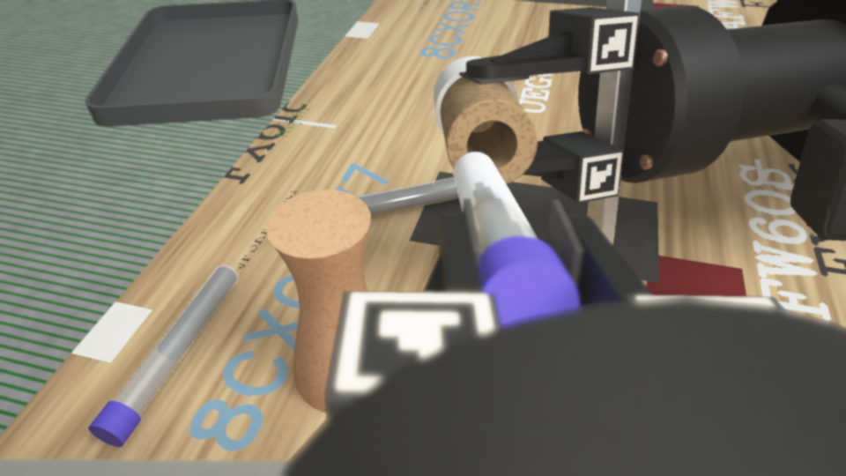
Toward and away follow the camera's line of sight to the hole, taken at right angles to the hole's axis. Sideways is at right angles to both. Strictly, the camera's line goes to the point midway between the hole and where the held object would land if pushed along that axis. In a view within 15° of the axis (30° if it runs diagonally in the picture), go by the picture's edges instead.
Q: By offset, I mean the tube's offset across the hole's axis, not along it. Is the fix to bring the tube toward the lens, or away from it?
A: Toward the lens, 4.6 mm.
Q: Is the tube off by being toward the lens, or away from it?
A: Away from the lens, 4.6 mm.
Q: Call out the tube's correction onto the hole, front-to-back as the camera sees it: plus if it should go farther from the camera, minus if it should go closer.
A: -4.6 mm
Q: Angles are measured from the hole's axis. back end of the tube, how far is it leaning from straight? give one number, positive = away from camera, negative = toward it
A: -7°
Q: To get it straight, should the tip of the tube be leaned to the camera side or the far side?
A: Lean it 7° to the camera side.
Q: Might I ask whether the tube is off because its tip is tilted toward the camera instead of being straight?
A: No
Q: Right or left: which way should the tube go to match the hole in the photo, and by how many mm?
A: Right, 7.2 mm
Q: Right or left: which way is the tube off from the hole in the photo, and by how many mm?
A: Left, 7.2 mm
